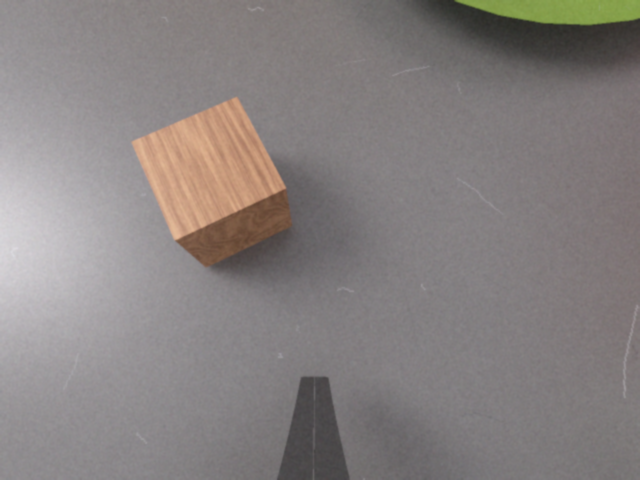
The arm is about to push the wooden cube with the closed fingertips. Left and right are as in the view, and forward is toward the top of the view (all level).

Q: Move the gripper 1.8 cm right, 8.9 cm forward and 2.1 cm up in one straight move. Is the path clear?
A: Yes.

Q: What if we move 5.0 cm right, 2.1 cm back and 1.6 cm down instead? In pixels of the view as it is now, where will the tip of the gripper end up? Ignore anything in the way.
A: (467, 449)
